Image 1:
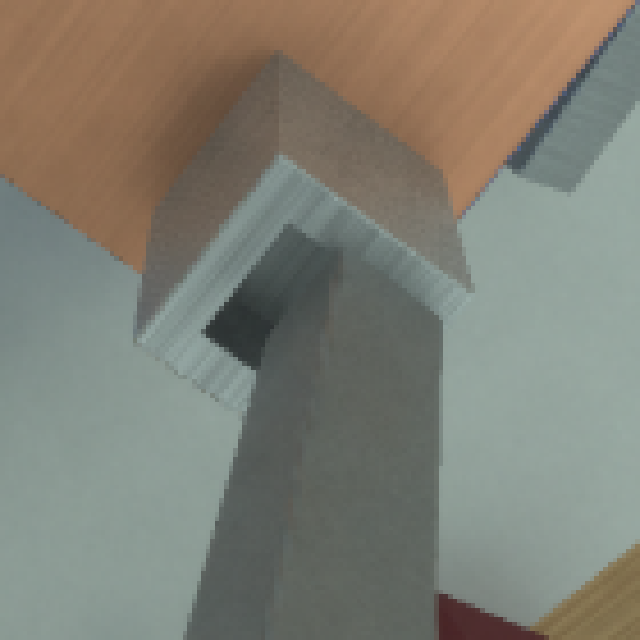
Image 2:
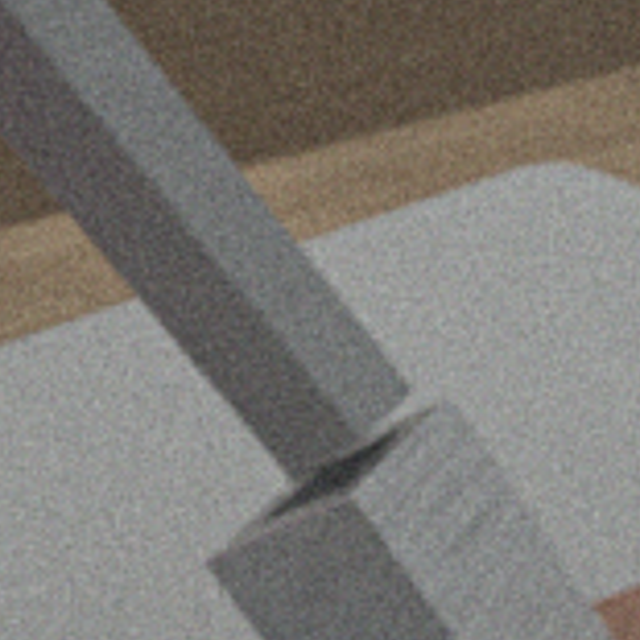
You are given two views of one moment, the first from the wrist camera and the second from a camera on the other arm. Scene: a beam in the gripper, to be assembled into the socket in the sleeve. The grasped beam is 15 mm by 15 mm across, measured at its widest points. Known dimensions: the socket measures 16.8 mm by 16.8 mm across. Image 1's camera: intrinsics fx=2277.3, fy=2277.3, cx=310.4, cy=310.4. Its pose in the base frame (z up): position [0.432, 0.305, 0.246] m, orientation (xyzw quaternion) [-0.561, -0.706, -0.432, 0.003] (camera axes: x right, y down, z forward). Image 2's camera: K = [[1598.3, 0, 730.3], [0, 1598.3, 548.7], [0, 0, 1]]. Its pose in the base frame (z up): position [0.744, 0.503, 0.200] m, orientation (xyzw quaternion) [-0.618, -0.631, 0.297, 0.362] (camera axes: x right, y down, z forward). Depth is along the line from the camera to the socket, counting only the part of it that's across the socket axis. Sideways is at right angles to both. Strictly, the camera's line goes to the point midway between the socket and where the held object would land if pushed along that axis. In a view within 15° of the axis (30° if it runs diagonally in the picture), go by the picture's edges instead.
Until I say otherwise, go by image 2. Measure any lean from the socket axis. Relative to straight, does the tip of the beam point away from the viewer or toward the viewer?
toward
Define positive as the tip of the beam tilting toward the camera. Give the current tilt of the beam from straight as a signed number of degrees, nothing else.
3.4
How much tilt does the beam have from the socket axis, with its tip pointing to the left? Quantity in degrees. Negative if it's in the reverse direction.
-4.4
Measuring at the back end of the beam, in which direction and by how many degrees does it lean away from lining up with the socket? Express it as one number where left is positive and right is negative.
+4.4°
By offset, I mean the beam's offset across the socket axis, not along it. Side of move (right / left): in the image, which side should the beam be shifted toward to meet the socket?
Left
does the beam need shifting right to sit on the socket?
no
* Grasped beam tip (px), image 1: (354, 332)
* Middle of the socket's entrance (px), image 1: (303, 319)
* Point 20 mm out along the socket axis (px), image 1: (305, 383)
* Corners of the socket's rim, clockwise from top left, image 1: (288, 221), (405, 306), (316, 414), (200, 333)
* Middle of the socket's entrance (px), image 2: (330, 477)
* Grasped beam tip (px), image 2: (354, 436)
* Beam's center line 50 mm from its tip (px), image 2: (98, 122)
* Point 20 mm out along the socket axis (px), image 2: (241, 352)
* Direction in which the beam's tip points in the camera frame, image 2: [0.57, 0.77, 0.29]
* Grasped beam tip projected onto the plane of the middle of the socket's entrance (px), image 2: (366, 454)
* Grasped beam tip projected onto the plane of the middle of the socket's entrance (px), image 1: (353, 323)
